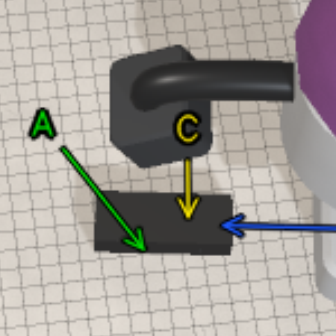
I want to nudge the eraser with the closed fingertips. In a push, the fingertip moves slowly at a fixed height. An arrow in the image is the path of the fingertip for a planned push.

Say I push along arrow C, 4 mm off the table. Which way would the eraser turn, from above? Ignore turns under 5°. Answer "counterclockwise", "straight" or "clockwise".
clockwise
